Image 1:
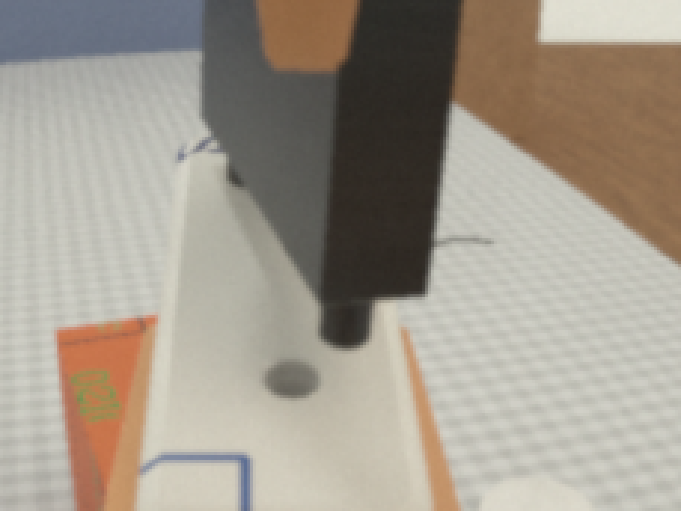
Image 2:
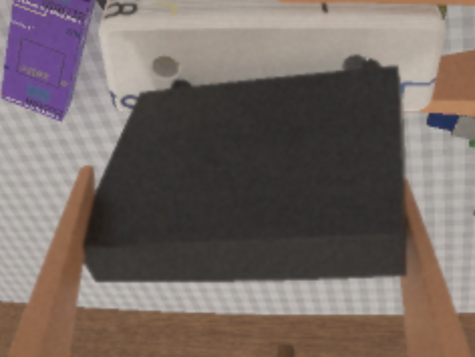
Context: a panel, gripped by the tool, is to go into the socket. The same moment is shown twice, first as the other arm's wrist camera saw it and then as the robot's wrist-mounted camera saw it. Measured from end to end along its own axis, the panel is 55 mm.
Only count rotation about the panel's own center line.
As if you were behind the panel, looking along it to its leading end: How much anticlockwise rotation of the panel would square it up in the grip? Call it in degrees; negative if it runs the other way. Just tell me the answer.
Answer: -16.2
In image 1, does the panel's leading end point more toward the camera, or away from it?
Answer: Away
